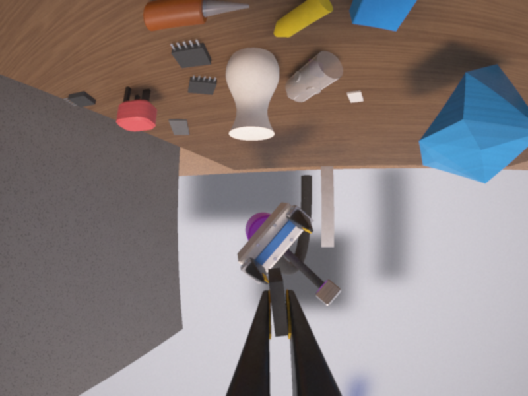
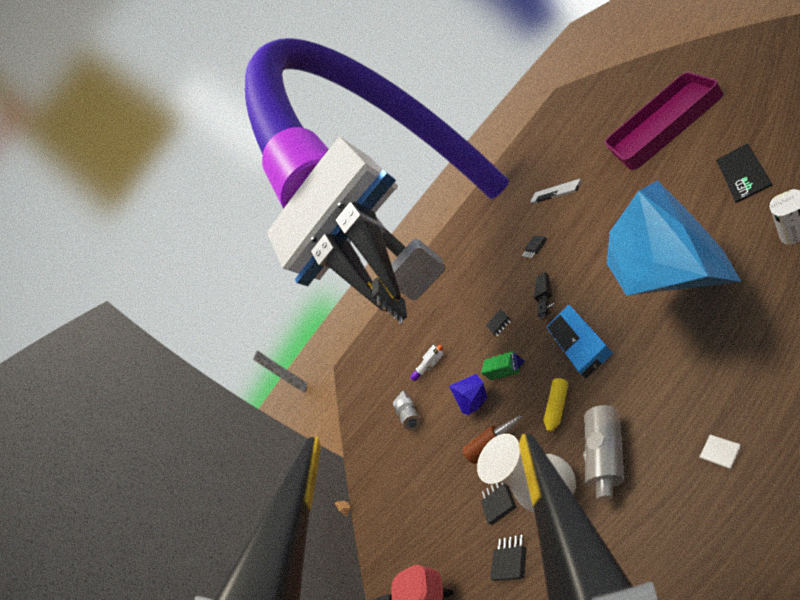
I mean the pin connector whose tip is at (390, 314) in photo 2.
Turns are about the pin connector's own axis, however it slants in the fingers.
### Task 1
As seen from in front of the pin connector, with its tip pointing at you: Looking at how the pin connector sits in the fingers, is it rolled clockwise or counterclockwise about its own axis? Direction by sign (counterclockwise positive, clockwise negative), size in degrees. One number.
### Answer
-6.4

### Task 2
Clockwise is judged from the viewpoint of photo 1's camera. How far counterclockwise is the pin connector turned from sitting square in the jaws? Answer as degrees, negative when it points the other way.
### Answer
6.4
